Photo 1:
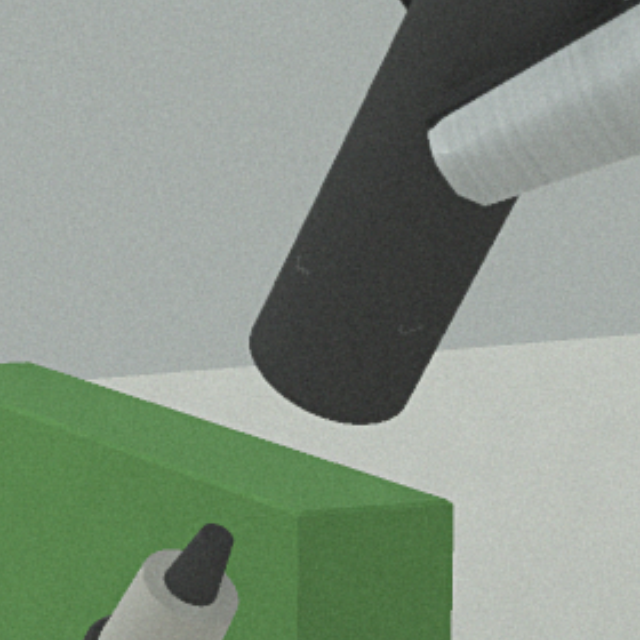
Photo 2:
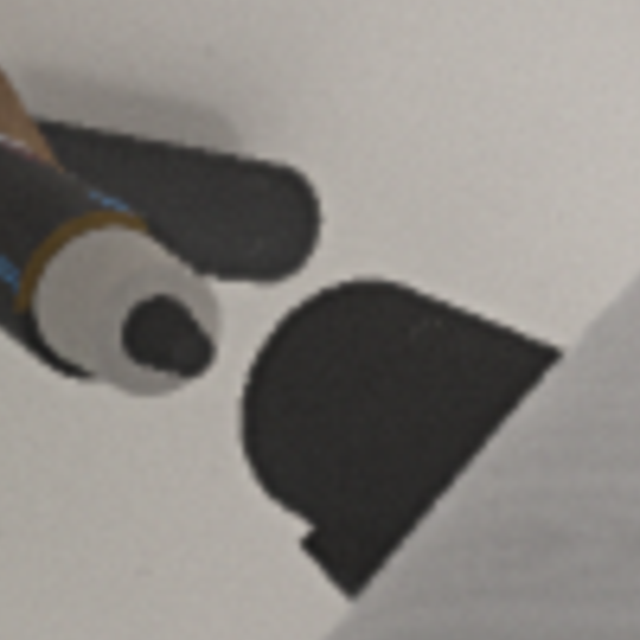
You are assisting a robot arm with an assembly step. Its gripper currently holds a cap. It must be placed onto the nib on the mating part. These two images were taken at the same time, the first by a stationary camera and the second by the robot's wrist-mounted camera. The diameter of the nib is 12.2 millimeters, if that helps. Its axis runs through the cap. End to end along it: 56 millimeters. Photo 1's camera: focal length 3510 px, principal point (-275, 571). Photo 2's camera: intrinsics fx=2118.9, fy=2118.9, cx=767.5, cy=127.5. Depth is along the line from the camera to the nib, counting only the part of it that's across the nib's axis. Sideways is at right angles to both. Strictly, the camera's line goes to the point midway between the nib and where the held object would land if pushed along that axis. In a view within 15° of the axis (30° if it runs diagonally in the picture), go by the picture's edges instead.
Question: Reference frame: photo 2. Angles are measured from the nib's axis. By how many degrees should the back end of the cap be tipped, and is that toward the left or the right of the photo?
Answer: 2.2°, toward the left.
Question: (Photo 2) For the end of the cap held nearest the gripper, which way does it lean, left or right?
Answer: right
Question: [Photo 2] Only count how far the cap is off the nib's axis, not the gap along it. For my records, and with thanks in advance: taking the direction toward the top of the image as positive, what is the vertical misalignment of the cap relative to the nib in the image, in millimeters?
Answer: +4.3 mm
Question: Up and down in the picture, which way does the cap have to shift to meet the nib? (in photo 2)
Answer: Down
